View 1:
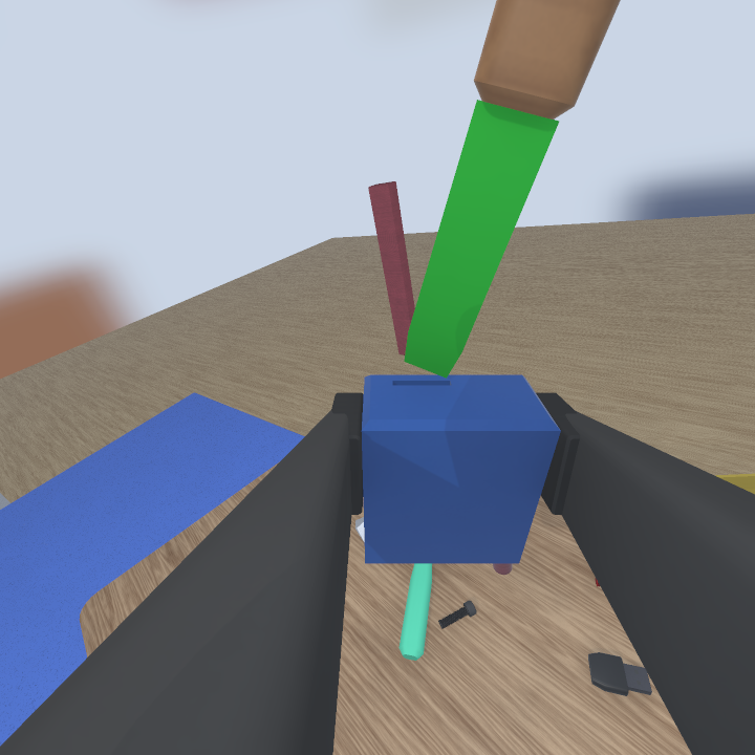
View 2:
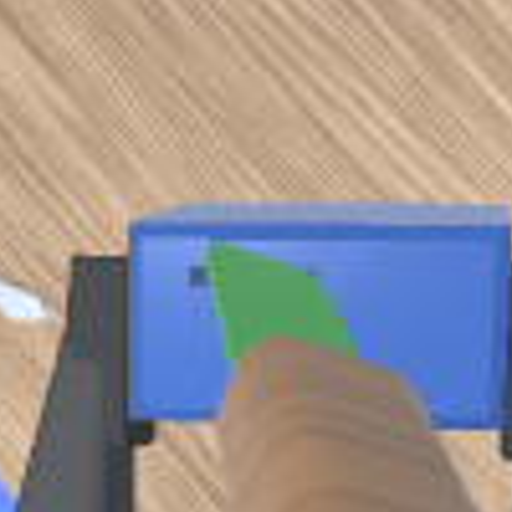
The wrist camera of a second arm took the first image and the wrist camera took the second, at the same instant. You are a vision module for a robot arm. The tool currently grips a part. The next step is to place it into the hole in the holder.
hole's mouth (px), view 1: [421, 383]
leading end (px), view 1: [425, 369]
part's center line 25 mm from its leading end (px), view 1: [461, 268]
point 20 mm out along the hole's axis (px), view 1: [427, 299]
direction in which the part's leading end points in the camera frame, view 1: [-0.20, 0.76, 0.62]
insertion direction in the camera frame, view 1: [0.00, 0.86, 0.51]
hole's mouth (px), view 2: [253, 277]
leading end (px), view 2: [259, 258]
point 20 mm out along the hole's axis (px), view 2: [228, 296]
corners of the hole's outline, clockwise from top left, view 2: [188, 266], [318, 267], [318, 289], [188, 287]
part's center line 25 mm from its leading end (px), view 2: [282, 323]
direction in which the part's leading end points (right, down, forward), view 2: [0.00, -0.39, 0.92]
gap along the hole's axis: 2.5 mm
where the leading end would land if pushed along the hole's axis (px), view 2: [262, 256]
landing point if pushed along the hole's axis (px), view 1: [424, 378]

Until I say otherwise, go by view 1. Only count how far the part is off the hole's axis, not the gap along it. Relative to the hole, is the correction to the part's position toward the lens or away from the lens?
Toward the lens

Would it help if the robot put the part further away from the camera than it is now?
No

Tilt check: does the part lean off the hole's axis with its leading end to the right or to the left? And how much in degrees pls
12 deg left

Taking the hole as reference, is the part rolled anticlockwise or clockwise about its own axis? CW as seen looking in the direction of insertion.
clockwise

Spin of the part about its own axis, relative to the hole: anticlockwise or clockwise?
clockwise

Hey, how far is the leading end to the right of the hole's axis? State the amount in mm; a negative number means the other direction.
+0.6

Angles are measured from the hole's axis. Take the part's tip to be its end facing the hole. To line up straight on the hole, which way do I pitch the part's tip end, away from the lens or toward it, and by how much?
Toward the lens, 7°

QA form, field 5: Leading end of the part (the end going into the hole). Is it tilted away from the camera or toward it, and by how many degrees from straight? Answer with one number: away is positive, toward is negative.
7°

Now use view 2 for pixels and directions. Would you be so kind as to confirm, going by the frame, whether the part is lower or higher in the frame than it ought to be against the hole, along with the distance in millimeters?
Higher, 2.2 mm

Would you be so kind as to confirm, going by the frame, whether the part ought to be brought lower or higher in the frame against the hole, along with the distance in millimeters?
Lower, 2.2 mm

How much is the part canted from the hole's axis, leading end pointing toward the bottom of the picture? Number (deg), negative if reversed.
-9
